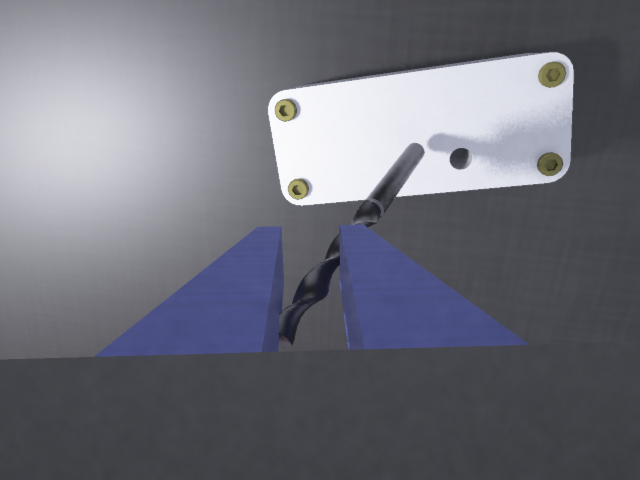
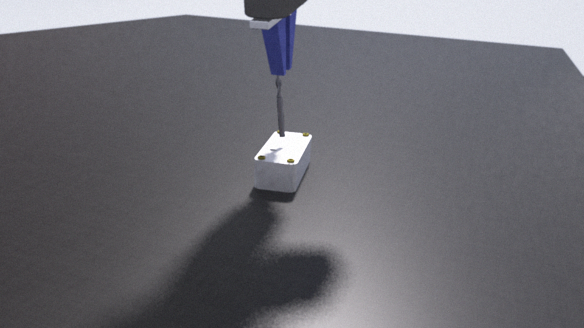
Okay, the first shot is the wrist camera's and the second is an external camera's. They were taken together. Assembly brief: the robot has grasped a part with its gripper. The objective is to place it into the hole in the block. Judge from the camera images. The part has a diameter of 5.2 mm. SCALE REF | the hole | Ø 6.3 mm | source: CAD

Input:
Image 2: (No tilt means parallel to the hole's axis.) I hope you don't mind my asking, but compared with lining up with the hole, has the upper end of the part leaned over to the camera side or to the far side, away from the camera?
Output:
Far side

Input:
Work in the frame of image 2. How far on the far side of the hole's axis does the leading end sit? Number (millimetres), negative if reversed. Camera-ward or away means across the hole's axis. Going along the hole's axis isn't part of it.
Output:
11.2

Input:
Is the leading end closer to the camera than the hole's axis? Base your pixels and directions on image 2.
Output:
no

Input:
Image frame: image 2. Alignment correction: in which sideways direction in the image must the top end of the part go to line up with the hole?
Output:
Right

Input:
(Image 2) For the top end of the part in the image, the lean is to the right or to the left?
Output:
left
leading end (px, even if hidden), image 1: (415, 151)
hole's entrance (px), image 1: (460, 158)
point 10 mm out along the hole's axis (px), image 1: (464, 166)
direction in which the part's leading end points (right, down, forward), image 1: [0.43, -0.52, 0.74]
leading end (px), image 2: (282, 137)
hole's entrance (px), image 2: (272, 149)
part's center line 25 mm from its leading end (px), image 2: (280, 108)
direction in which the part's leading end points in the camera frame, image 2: [0.07, 1.00, 0.01]
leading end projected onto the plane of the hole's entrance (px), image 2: (281, 146)
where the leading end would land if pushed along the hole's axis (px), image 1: (415, 146)

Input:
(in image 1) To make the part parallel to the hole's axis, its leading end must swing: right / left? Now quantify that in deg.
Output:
16° left
